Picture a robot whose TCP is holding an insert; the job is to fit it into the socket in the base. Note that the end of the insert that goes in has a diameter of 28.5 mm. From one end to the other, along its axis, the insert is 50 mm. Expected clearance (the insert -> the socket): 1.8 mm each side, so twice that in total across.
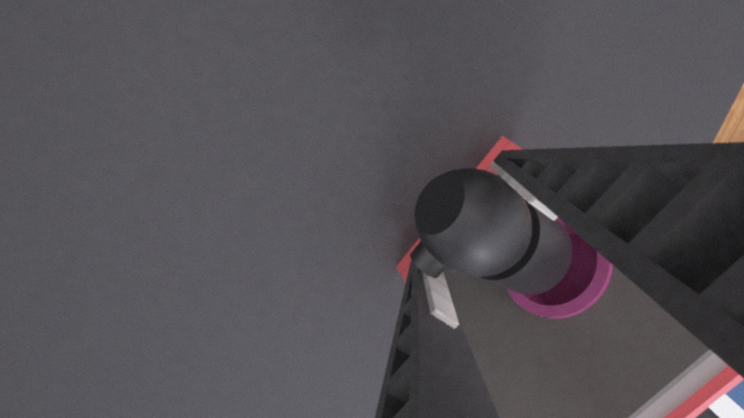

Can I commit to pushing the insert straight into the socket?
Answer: Yes. It's lined up and straight, so push it straight in.

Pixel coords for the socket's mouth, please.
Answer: (549, 260)

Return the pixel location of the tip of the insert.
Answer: (532, 254)

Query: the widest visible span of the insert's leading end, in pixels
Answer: 78 px

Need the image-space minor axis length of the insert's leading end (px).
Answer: 71 px

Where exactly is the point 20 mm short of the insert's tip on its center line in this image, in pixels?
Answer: (499, 236)

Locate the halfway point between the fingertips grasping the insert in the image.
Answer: (463, 215)

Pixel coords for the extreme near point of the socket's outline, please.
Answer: (590, 282)

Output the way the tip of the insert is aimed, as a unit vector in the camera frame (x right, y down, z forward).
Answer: [0.74, 0.37, 0.56]

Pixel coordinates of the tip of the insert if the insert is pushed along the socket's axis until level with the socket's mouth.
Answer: (546, 262)
